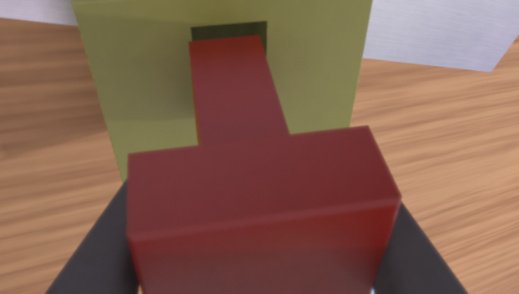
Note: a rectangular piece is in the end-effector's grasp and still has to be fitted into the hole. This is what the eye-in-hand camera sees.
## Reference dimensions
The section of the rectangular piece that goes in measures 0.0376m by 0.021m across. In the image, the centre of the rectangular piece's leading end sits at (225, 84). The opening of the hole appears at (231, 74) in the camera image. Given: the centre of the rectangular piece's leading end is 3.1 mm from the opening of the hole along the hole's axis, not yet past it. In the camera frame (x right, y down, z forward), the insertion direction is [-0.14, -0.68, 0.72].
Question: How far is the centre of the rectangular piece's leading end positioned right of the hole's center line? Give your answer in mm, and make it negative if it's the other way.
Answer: -2.4
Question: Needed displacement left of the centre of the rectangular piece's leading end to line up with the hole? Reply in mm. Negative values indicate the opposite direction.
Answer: -2.4
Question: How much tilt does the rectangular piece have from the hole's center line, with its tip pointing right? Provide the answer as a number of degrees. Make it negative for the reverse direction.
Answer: -1.8
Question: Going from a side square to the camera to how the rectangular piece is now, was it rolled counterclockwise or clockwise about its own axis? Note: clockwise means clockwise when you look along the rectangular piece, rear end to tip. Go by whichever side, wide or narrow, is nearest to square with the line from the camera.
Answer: clockwise
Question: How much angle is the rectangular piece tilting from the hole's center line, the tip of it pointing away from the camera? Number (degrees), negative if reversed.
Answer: 1.4
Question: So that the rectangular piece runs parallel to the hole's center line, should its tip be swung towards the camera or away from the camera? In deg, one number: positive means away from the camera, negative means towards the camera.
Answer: -1.4
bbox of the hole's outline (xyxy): [190, 20, 267, 120]
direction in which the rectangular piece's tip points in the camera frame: [-0.17, -0.65, 0.74]
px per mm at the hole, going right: 3.1
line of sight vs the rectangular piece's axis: 40.7°
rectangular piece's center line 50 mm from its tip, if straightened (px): (245, 216)
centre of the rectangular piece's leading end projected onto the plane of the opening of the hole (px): (224, 77)
